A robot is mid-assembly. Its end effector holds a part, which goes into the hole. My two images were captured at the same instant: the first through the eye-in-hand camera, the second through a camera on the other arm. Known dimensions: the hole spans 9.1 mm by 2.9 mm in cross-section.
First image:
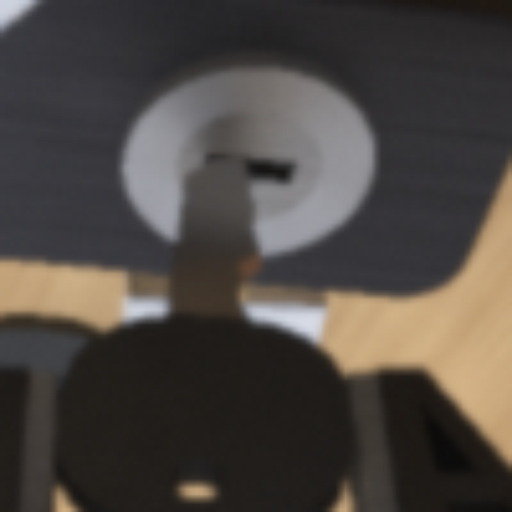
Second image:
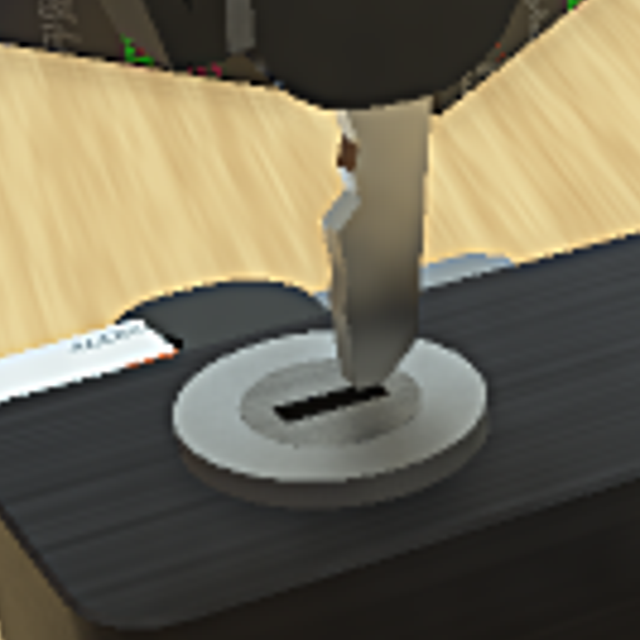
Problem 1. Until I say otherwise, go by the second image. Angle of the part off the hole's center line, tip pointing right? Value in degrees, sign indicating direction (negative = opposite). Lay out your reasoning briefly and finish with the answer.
Tip at (362, 379)
20 mm back along its center line: (373, 139)
If it were straight, that would be at (331, 134)
The difference has a component of 40.9 px right
At about 13.89 px/mm, that's 40.9 / 13.89 = 2.9 mm
Its back end leans asin(2.9 / 20) = 8° that way, so its tip points left
Answer: -8
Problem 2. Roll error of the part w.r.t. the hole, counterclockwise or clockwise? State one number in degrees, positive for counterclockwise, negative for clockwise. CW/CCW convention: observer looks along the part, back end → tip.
8
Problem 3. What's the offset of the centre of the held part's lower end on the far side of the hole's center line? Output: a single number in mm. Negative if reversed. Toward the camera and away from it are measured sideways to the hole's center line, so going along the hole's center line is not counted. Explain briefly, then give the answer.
The second image: tip at (362, 379), hole at (331, 401)
The first image: tip at (230, 167), hole at (248, 168)
Let g be the gap along the axis, d the offset away from the second image's camera, and s the offset to the right in the second image
s ≈ 2.7 mm
In the second image it looks 1.5 mm out along the axis: 0.88 g + 0.47 d = 1.5
In the first image it looks -1.8 mm across the axis (right is positive): -0.59 d - 0.81 s = -1.8
Solving: g = 2.1 mm, d = -0.7 mm
Answer: -0.7
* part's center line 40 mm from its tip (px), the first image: (198, 475)
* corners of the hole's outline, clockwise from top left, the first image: (205, 152), (297, 162), (291, 184), (200, 174)
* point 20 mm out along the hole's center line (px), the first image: (260, 320)
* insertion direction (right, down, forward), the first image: [-0.01, -0.76, 0.65]
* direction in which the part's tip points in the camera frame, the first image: [0.10, -0.68, 0.73]
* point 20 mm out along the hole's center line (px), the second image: (297, 160)
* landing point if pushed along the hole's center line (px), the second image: (365, 403)
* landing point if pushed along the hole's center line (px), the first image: (229, 153)
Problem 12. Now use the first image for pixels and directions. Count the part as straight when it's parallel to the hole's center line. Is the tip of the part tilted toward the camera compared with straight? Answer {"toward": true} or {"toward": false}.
{"toward": false}
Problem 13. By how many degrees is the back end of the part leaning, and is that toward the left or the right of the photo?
6°, toward the left.
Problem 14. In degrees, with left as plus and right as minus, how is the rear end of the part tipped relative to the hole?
+6°
